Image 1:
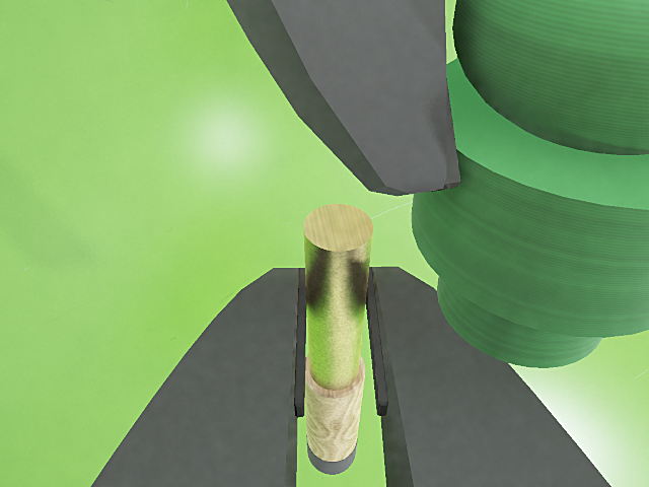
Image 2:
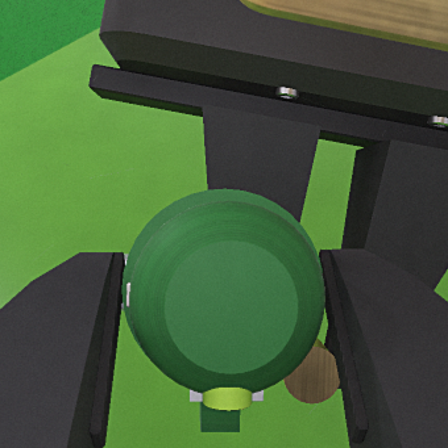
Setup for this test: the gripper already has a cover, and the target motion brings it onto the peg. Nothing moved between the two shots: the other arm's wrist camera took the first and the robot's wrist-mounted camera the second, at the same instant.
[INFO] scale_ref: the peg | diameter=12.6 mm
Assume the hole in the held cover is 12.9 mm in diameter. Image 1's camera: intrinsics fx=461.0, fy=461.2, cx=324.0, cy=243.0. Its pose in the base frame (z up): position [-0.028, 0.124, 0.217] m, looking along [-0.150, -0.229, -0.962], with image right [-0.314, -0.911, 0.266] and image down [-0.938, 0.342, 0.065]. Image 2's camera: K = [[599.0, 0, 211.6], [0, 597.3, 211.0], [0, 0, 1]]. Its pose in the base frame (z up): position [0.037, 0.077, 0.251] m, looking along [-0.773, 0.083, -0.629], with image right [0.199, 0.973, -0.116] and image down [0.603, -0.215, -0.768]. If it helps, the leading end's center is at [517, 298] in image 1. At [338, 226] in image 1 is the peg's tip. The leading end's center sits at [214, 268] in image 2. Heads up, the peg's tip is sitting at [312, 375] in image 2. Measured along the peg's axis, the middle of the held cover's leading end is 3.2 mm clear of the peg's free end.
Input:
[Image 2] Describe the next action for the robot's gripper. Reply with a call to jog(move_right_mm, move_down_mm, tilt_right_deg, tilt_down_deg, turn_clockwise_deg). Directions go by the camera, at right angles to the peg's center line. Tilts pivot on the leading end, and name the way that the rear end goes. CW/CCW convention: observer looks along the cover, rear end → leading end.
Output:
jog(21.5, 23.8, -3, -1, 0)
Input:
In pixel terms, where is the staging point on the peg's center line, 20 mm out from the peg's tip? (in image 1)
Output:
[341, 128]
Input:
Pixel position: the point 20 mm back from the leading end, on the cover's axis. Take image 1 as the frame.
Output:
[559, 189]
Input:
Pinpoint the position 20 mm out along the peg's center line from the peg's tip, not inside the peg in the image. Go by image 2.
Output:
[330, 403]
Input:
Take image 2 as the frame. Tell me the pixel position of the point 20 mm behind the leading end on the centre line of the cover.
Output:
[219, 281]
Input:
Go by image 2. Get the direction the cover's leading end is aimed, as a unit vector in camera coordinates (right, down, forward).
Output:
[-0.05, -0.02, 1.00]
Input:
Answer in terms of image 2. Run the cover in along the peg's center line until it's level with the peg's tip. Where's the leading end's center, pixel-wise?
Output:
[214, 267]
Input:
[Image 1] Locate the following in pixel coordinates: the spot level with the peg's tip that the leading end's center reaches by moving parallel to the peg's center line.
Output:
[511, 312]
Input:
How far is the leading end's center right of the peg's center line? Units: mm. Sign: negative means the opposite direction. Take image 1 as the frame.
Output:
30.2
